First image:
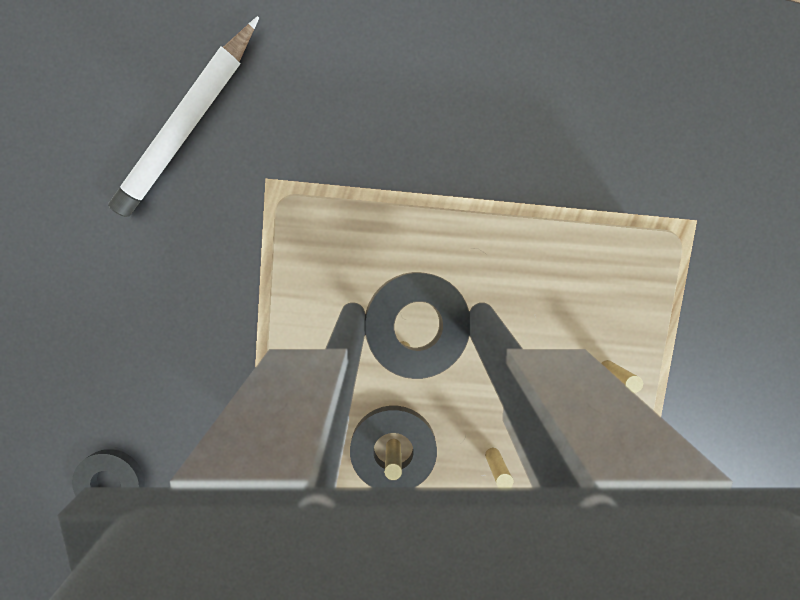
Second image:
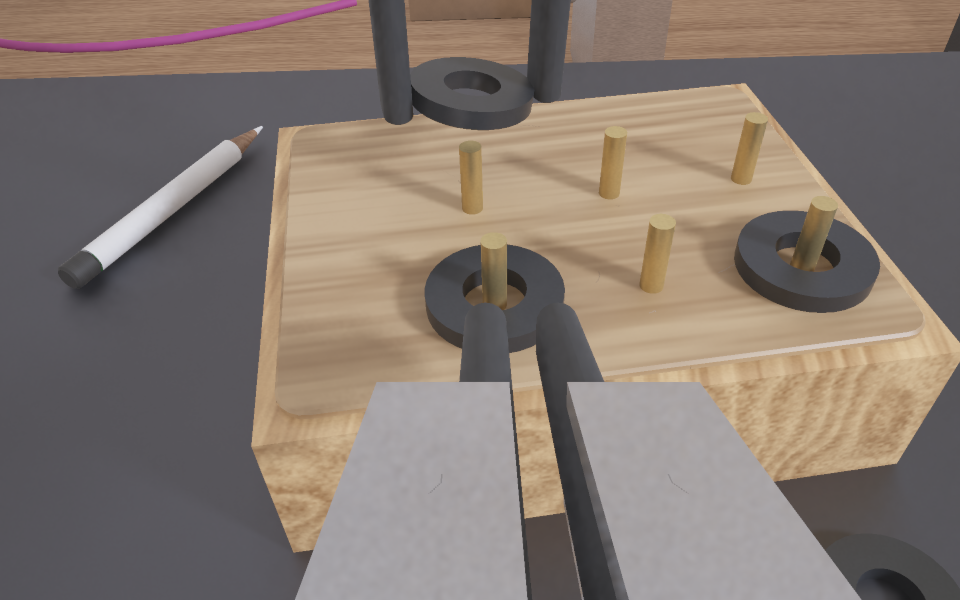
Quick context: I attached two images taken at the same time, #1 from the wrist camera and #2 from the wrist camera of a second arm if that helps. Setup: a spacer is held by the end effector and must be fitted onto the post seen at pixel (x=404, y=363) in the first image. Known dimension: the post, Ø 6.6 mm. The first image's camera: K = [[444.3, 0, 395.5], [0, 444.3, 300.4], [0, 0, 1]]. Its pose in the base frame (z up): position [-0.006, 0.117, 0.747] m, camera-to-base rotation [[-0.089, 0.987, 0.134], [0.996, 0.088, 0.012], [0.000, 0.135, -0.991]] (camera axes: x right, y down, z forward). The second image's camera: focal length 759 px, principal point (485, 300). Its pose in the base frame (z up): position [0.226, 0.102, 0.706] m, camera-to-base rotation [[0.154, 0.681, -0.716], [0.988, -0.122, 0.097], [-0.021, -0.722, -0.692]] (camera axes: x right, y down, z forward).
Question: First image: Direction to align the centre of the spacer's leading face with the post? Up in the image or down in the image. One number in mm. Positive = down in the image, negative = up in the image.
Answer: 15.8
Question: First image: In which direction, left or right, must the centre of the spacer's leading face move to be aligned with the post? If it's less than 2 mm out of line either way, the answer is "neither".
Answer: left
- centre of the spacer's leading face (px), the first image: (415, 323)
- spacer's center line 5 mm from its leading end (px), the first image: (418, 326)
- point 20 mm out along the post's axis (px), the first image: (405, 379)
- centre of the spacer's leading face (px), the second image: (470, 101)
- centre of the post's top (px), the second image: (470, 146)
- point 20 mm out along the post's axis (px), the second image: (467, 82)
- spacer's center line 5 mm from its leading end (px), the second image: (472, 85)
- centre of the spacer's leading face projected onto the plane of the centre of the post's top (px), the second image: (471, 117)
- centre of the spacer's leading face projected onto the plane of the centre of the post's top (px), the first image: (415, 321)
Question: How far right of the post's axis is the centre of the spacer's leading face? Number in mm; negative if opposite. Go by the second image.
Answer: 0.6
